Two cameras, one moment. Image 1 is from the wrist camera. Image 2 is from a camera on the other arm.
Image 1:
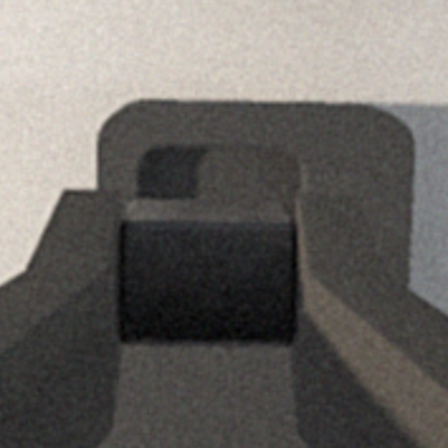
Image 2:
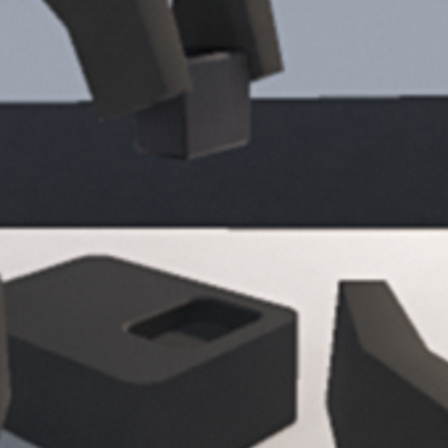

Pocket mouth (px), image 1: (220, 211)
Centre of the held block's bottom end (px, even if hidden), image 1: (206, 255)
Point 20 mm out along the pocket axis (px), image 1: (222, 229)
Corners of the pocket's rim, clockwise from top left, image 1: (140, 147), (303, 150), (299, 275), (138, 272)
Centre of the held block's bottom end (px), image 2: (194, 147)
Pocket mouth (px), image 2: (193, 320)
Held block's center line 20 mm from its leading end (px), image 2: (191, 57)
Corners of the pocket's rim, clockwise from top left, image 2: (118, 327), (200, 294), (267, 314), (185, 351)
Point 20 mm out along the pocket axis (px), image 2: (190, 241)
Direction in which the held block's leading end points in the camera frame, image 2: [0.05, 0.93, 0.37]
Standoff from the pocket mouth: 41.5 mm
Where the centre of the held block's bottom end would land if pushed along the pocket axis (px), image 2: (199, 317)
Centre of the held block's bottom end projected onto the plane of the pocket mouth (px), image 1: (206, 213)

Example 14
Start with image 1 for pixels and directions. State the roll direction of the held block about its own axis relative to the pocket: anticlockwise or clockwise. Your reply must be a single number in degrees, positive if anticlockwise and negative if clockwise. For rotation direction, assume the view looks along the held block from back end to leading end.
0

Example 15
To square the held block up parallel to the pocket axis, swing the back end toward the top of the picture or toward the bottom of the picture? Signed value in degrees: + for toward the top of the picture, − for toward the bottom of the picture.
0

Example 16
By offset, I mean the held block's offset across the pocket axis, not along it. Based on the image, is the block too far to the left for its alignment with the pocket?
Yes

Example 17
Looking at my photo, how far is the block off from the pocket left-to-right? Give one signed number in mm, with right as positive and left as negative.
-2.4 mm

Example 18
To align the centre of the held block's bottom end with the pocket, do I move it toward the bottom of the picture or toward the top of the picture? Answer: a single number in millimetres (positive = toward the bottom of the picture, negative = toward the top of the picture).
-0.3

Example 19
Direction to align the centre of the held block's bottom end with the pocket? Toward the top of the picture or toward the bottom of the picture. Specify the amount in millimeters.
Up, 0.3 mm
